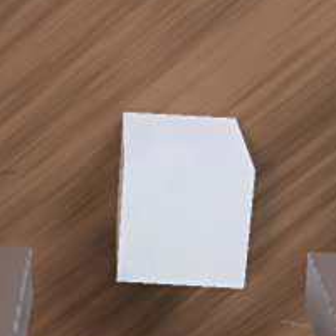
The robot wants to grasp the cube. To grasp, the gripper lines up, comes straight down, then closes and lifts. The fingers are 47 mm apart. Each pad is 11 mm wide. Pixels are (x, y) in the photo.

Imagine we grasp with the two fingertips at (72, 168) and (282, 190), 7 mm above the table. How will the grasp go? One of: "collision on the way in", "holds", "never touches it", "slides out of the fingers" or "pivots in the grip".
holds
